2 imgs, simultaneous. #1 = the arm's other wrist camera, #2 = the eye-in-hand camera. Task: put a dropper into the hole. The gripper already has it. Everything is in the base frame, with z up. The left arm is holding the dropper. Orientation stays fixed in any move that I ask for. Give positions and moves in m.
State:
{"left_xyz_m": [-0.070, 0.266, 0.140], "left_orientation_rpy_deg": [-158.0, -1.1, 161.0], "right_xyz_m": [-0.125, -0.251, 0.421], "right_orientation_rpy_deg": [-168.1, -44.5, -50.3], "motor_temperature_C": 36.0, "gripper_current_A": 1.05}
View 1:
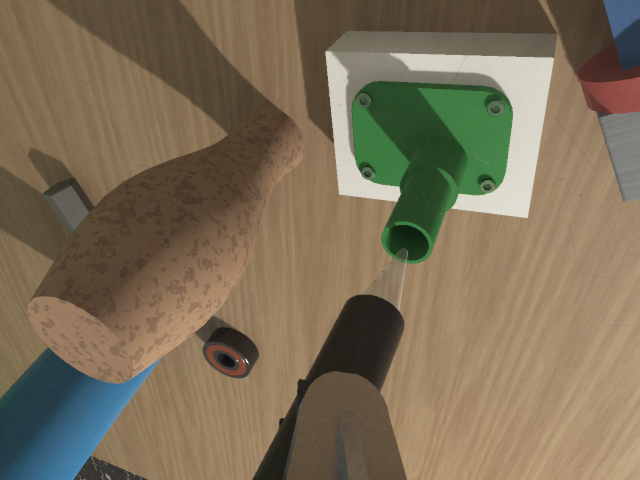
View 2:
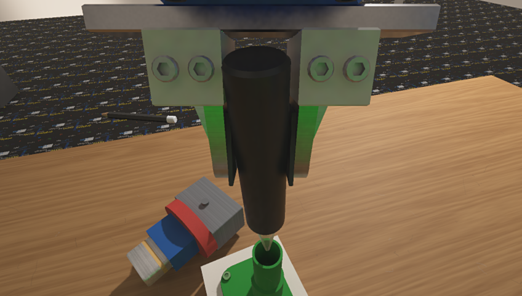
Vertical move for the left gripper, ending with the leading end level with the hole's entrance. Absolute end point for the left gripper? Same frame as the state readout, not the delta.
[-0.070, 0.266, 0.136]
